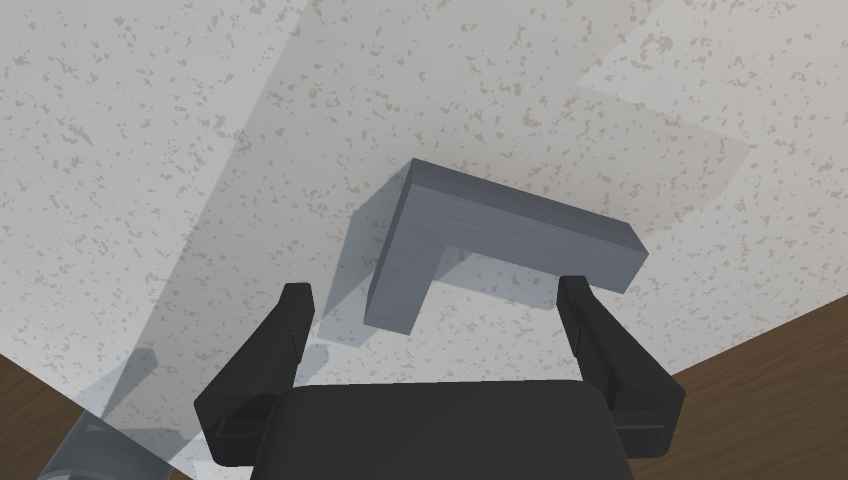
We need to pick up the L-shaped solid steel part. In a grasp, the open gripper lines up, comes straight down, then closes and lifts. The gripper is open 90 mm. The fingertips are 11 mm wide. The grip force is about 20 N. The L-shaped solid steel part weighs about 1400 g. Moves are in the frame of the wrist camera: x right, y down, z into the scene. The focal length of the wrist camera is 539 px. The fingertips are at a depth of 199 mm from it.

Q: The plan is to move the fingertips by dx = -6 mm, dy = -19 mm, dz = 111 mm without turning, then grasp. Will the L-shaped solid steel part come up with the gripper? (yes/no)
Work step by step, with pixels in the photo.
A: Open fingertips: [341, 243] and [498, 238]
Their height above the table: 7 mm
Way in: a finger hits the L-shaped solid steel part at [505, 253].
Answer: no
